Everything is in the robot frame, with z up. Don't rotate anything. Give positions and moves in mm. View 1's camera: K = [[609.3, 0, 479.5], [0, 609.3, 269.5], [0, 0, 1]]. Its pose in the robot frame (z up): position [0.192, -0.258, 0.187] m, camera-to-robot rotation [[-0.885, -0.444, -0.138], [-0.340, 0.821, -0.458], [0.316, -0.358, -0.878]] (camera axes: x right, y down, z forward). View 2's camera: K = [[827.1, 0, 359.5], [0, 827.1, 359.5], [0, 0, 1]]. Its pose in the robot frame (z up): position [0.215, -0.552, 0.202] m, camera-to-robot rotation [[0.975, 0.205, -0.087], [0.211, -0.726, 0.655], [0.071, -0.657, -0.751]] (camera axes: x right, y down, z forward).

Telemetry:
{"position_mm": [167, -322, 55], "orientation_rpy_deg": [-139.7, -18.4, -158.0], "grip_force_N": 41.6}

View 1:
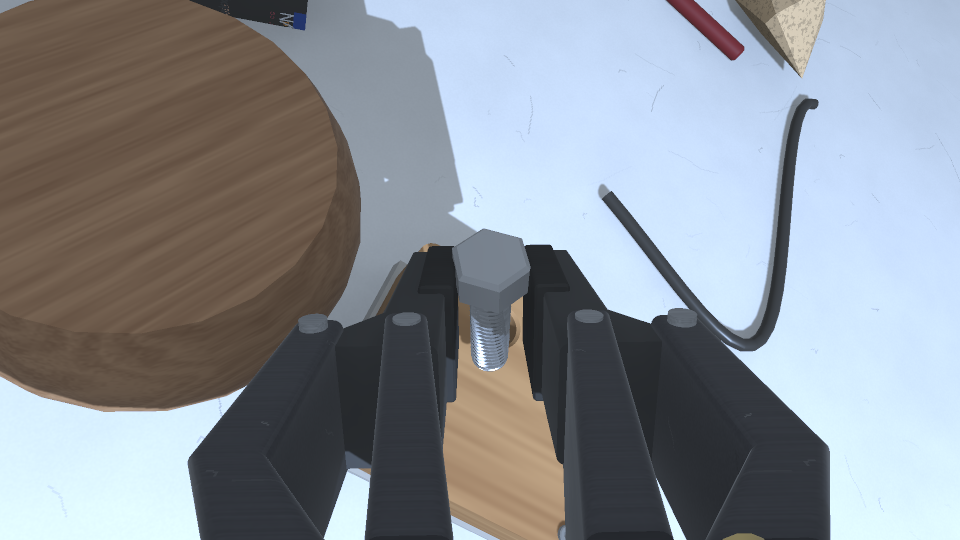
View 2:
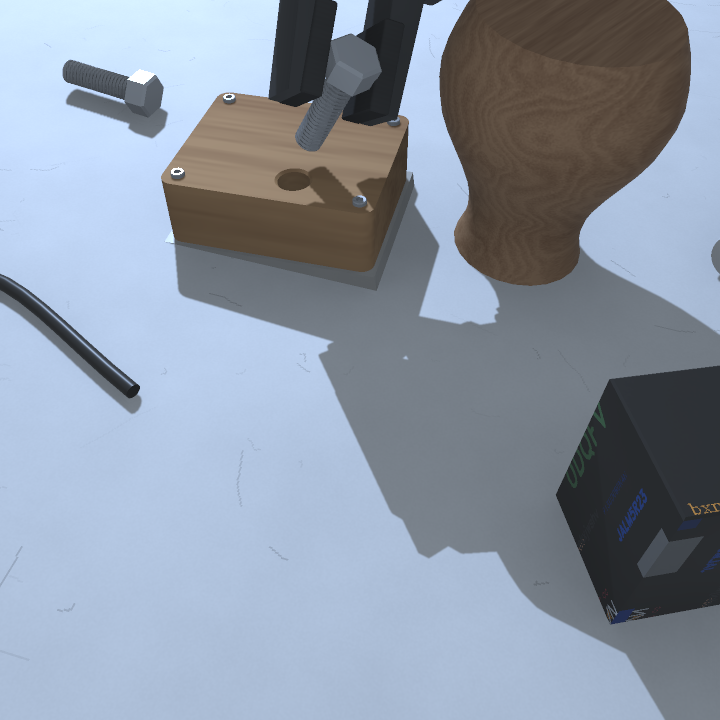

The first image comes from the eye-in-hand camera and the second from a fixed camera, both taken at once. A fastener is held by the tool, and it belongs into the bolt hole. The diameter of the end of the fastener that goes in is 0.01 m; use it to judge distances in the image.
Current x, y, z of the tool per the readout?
[167, -322, 55]
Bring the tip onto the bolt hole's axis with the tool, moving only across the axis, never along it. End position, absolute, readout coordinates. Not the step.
[165, -334, 55]
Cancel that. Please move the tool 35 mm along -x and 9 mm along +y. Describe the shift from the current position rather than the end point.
[-35, 9, 0]
